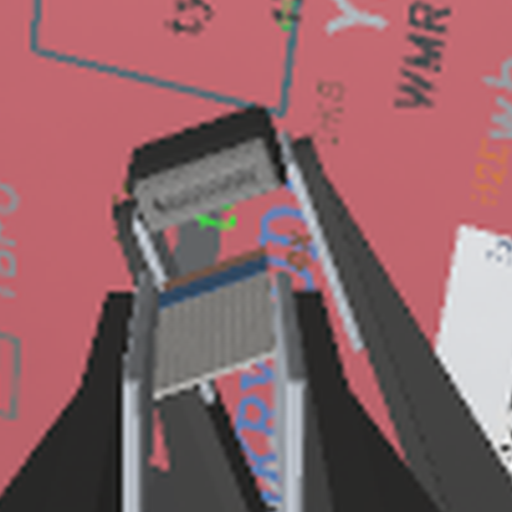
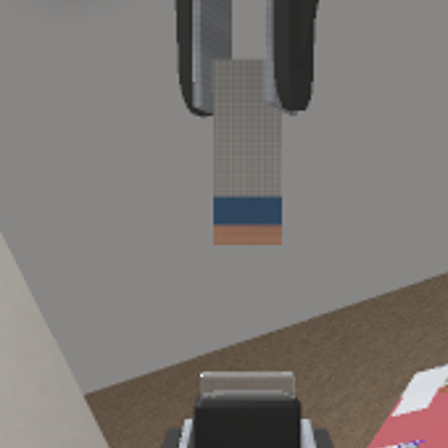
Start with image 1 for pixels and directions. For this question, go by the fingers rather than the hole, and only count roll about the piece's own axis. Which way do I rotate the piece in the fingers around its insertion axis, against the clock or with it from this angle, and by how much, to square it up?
With the clock, 20°
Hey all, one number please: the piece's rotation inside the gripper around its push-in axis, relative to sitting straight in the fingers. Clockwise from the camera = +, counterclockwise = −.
-20°
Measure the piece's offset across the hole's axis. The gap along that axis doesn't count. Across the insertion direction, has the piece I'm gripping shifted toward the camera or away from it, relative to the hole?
It has shifted away from the camera.
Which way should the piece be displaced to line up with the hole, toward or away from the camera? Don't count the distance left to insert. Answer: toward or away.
toward
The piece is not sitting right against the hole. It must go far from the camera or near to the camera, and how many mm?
Near to the camera, by 3 mm.
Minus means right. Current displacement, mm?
-1 mm
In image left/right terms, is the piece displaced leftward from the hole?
No
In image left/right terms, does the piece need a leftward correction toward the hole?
Yes
